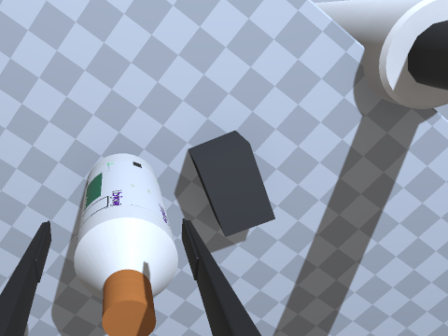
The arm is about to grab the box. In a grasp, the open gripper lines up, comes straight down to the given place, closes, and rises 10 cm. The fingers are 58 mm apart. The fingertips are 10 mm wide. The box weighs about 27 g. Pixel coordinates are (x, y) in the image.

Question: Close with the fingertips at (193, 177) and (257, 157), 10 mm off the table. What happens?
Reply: It's held firmly, and lifts cleanly.
